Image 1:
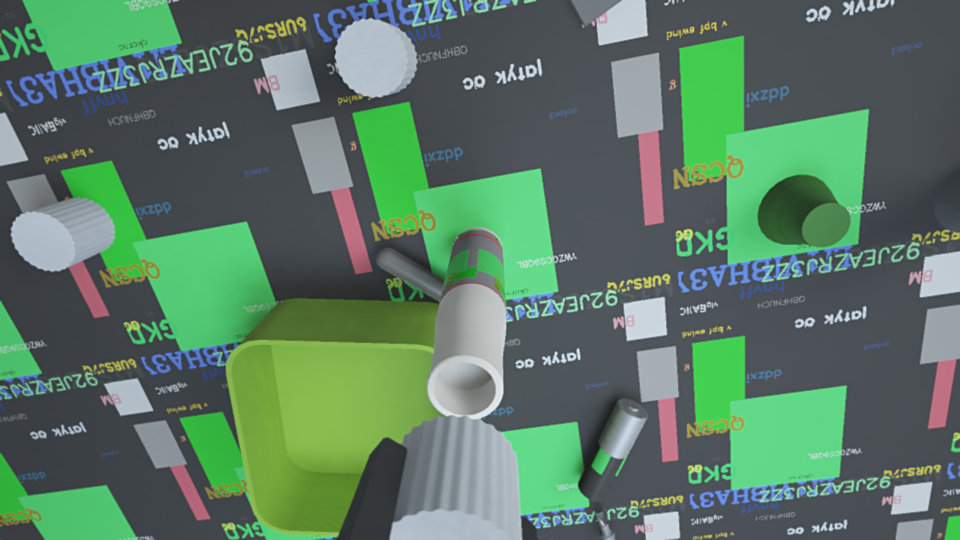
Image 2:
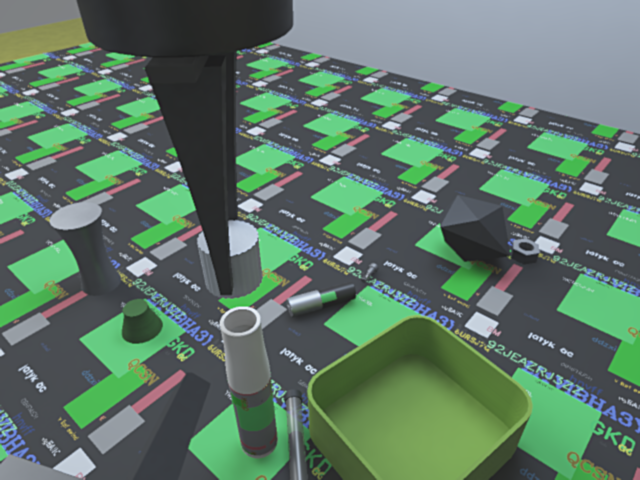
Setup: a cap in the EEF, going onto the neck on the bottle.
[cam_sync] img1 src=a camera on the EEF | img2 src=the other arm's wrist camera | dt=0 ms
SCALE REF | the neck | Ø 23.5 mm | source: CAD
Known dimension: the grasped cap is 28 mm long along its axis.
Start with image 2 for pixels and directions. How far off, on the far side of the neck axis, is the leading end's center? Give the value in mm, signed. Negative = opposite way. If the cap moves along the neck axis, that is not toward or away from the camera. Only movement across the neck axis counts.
0
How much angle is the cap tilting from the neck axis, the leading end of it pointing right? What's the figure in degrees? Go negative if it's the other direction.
-0.2
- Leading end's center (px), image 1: (456, 465)
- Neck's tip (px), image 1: (464, 389)
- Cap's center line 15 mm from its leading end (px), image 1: (451, 514)
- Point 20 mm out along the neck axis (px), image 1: (460, 432)
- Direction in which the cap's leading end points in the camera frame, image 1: [0.03, -0.37, 0.93]
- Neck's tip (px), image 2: (240, 320)
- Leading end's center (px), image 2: (234, 279)
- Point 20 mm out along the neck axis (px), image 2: (236, 295)
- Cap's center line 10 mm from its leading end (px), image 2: (232, 265)
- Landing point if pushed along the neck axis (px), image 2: (241, 320)
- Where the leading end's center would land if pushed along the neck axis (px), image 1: (463, 390)
